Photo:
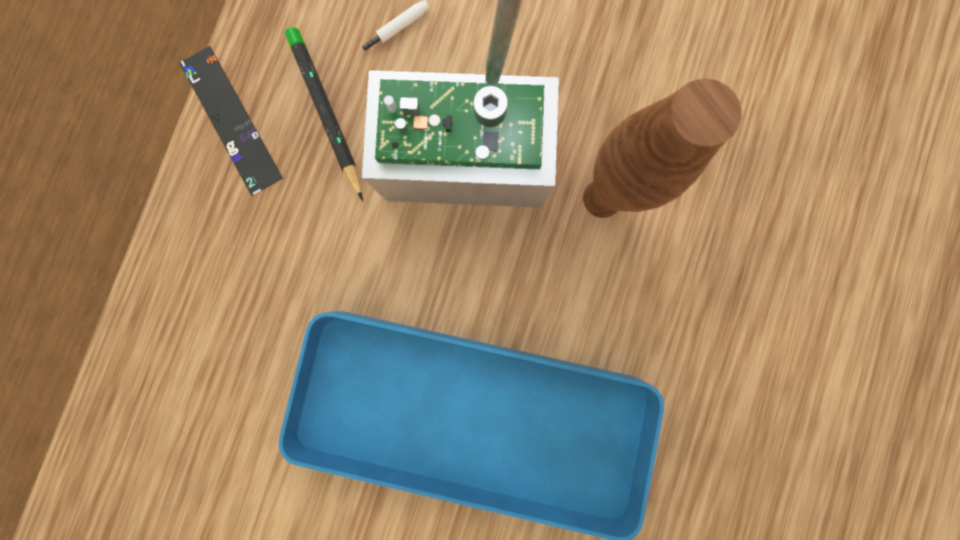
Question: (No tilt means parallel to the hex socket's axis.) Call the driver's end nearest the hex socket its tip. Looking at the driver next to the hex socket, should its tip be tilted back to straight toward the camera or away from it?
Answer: Its tip should be tilted back toward the camera.
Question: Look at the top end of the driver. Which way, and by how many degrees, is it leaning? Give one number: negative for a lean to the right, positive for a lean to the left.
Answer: -5°
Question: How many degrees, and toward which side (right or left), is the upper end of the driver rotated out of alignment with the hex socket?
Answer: 5° to the right
